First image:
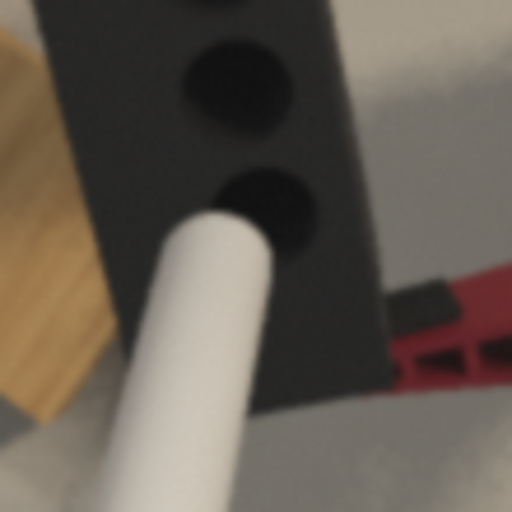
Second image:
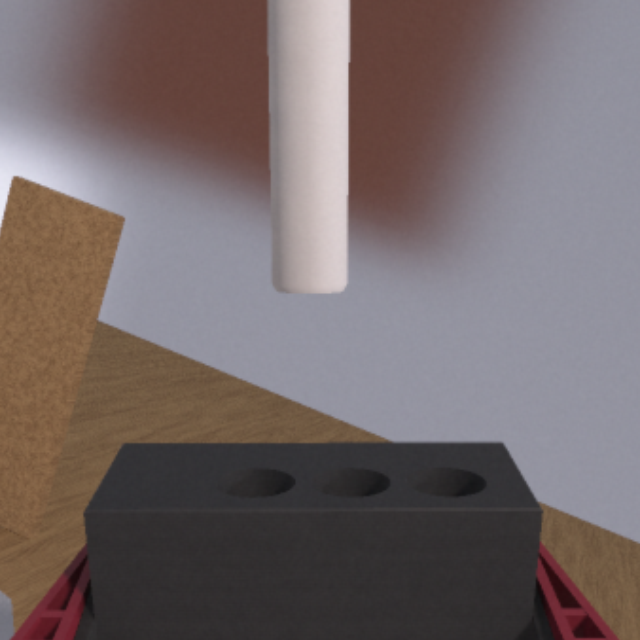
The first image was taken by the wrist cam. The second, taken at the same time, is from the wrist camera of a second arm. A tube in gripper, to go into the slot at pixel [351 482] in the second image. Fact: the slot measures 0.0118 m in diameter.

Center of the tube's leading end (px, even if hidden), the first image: (217, 261)
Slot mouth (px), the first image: (236, 95)
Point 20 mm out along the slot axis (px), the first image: (235, 167)
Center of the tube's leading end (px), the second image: (309, 290)
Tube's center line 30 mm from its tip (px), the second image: (308, 53)
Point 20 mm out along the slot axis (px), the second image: (352, 348)
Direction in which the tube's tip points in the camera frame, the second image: [0.00, 0.95, 0.30]
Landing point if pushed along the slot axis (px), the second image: (310, 474)
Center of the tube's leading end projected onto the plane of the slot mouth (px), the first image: (219, 154)

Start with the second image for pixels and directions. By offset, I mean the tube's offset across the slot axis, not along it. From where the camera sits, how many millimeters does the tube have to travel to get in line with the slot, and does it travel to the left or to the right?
6.0 mm, to the right

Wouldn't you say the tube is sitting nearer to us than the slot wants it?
No

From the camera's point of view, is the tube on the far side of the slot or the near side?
The far side

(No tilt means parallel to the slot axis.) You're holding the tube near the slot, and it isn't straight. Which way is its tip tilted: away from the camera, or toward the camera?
toward

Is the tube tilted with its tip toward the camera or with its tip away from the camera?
It's tilted 5° with its tip toward the camera.
